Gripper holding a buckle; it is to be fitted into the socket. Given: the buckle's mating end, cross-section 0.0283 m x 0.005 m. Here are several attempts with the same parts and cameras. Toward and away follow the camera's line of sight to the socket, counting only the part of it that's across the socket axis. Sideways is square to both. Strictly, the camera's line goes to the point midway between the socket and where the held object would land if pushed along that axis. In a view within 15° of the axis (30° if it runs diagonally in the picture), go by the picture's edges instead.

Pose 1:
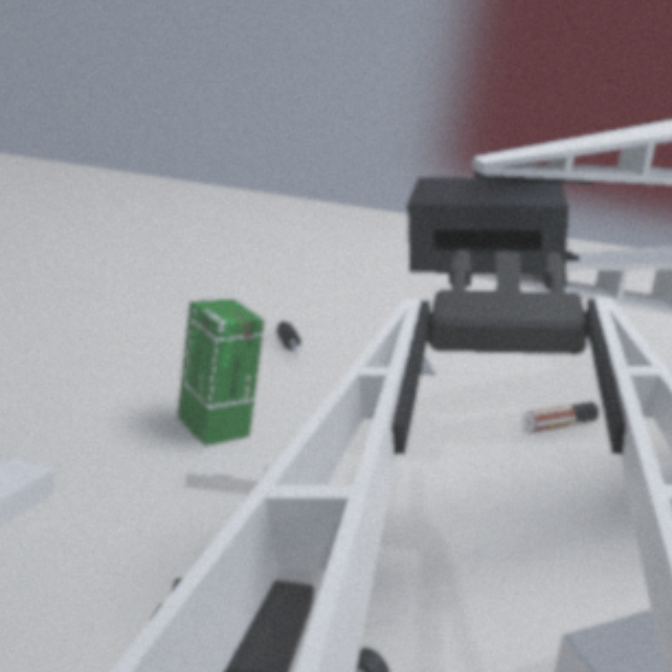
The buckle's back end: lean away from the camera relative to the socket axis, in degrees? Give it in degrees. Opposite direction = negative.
4
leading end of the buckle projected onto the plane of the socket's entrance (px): (507, 239)

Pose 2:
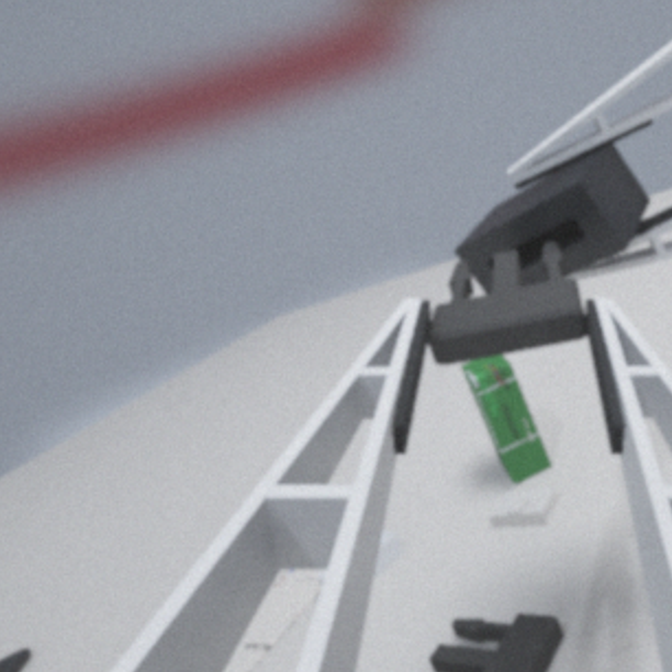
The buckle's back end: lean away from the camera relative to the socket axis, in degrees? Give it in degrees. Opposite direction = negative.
-17
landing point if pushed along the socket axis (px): (515, 250)

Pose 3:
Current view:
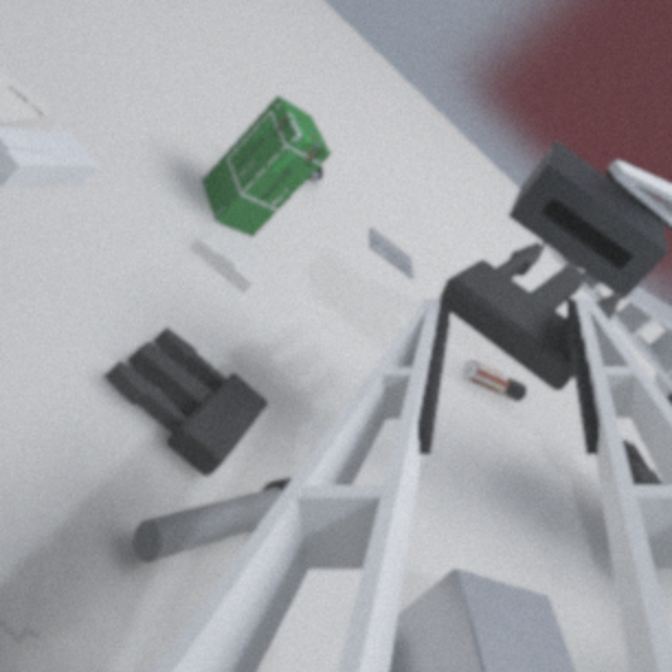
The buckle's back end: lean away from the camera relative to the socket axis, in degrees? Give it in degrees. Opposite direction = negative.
-2
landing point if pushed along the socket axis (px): (581, 229)

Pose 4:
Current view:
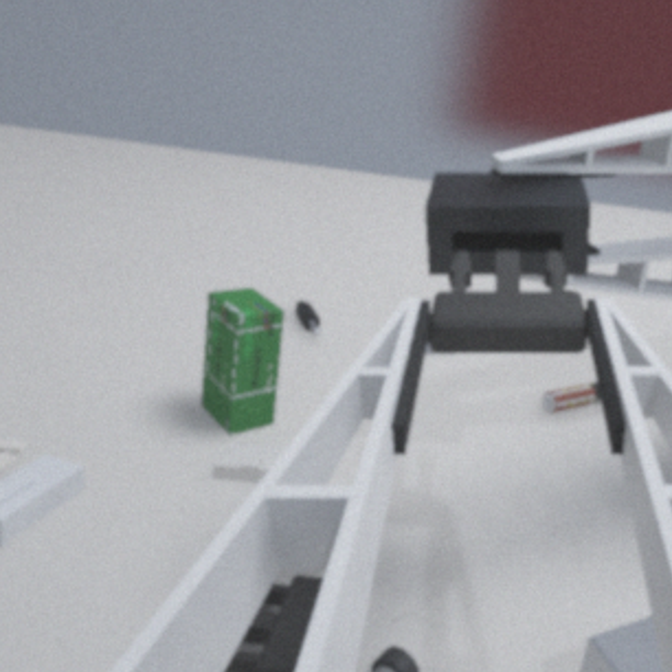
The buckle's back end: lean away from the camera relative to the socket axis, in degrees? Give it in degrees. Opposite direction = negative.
0
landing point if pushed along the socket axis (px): (507, 242)

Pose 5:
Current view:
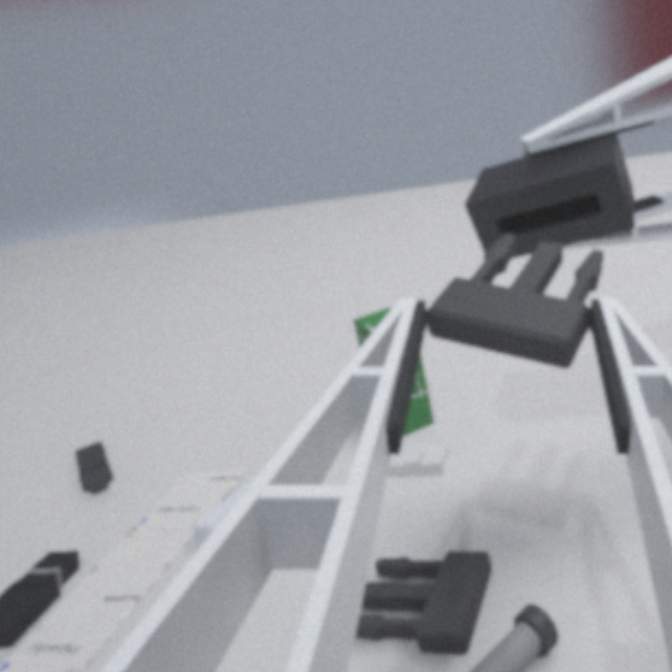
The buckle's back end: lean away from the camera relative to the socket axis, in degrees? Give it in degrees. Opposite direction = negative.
7
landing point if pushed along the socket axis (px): (560, 213)

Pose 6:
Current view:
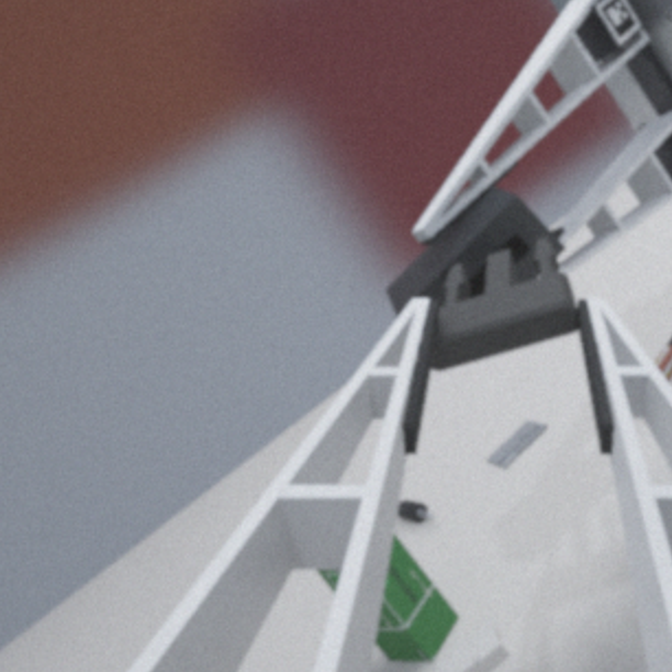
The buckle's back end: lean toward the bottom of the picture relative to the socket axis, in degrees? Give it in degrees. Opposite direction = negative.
14
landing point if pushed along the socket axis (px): (496, 256)

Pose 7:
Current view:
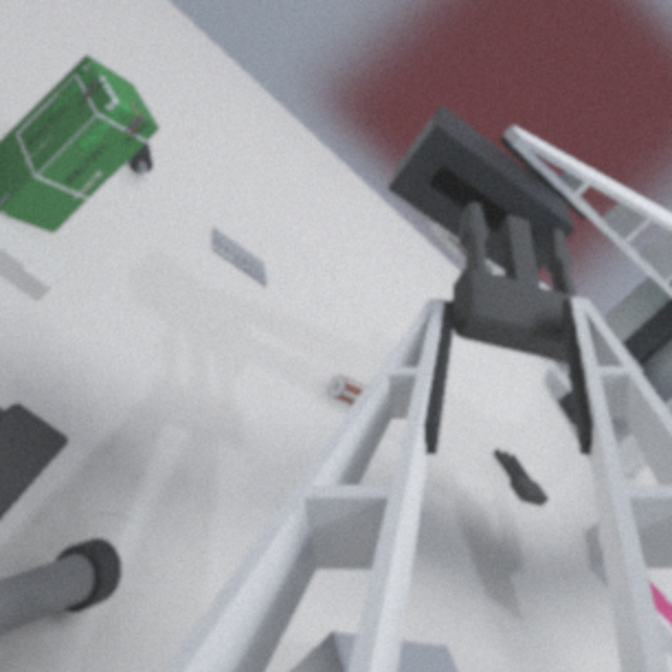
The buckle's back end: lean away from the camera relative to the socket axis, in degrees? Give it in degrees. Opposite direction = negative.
24
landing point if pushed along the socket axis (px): (512, 217)

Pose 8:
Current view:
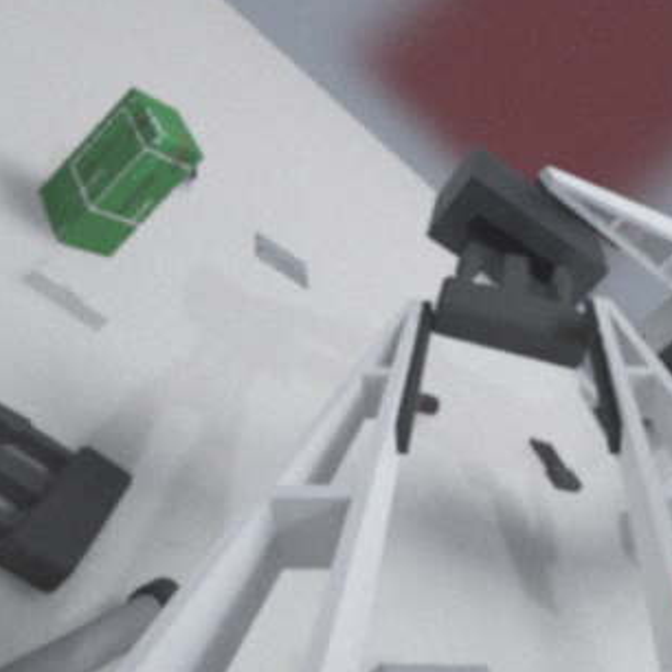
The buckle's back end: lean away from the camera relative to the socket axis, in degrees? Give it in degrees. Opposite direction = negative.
-2
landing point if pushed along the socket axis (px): (514, 260)
